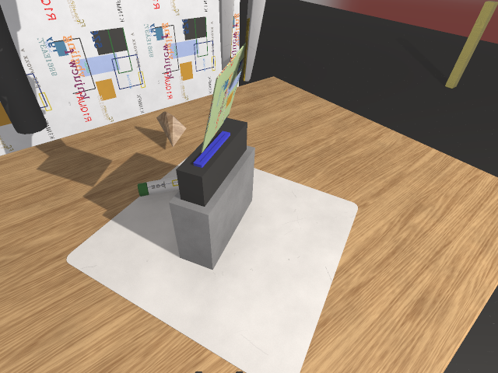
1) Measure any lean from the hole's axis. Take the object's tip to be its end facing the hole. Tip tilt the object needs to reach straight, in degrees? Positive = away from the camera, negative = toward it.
-22°
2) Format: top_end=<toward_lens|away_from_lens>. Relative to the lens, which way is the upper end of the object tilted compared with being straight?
top_end=toward_lens
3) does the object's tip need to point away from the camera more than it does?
no
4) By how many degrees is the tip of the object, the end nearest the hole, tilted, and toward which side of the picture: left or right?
10° to the left
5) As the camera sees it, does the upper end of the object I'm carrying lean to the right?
Yes
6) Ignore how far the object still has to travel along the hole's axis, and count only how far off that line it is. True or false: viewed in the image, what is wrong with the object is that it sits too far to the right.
True
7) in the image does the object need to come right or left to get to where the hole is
left
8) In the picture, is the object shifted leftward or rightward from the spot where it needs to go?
It's shifted rightward.
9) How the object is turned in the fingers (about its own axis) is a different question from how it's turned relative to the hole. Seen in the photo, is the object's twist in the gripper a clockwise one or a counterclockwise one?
It's a clockwise twist.
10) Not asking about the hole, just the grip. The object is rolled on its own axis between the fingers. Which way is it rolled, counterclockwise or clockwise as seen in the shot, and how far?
Clockwise, 29°
